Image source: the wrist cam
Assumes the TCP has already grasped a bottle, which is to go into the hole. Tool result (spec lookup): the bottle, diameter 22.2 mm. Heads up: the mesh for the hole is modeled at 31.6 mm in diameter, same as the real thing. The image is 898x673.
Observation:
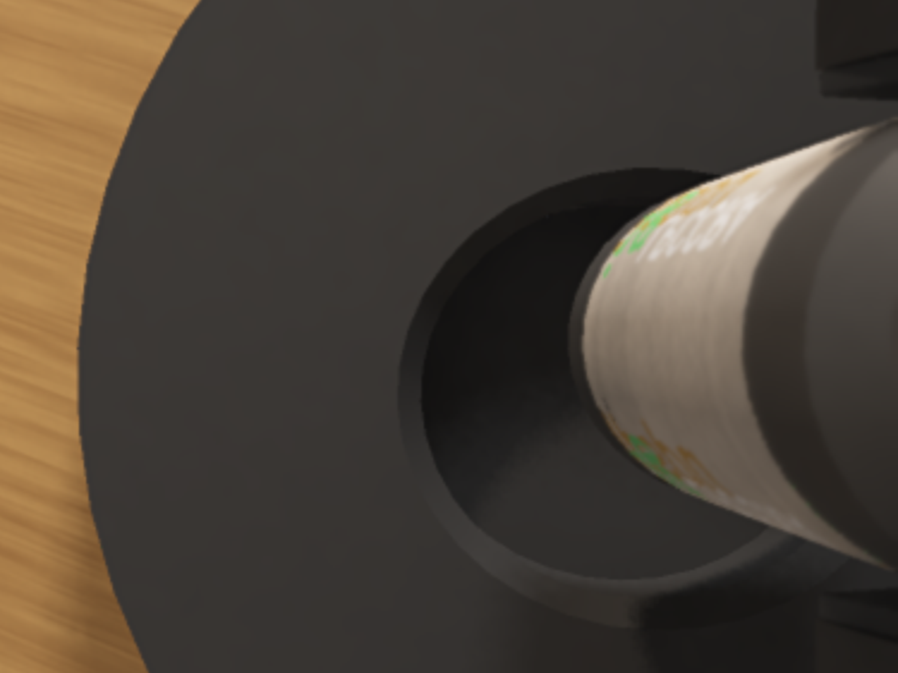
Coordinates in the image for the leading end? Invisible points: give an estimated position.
x=735, y=342
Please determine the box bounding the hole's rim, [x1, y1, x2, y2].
[424, 195, 885, 603]
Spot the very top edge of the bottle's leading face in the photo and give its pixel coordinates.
x=752, y=214
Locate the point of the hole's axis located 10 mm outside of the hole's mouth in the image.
x=688, y=407
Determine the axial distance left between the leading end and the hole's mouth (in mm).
7 mm
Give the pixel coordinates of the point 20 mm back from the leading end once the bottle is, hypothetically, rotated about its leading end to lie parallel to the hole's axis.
x=877, y=347
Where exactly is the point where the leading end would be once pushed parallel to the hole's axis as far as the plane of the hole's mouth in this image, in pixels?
x=699, y=341
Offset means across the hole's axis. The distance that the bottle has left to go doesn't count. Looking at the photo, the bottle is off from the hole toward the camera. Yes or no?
No
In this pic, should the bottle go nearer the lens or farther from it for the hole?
Nearer
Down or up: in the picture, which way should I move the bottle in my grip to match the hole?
down
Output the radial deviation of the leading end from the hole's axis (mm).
6 mm
